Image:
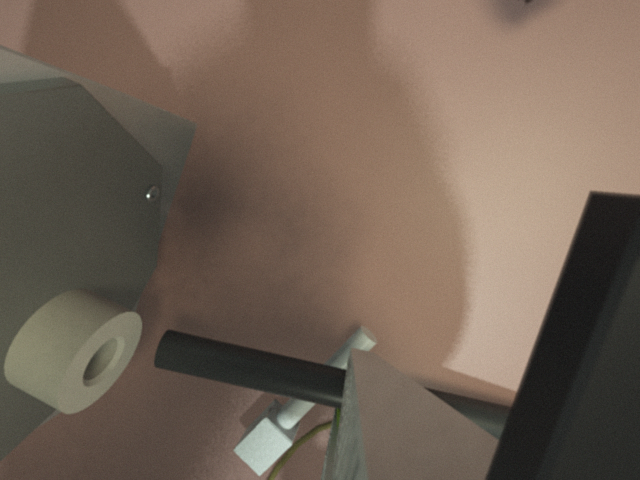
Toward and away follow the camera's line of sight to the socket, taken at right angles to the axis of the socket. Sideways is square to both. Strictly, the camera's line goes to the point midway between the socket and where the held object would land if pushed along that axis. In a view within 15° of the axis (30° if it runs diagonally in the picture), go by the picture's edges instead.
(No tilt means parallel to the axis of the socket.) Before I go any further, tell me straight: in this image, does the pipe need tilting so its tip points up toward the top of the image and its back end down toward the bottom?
Yes
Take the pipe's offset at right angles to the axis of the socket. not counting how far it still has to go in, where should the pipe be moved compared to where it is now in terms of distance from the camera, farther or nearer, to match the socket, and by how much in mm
nearer, 13 mm
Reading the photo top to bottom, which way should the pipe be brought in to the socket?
Toward the bottom
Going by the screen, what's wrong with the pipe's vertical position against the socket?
It's high
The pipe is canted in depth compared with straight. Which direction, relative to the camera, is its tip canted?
Toward the camera
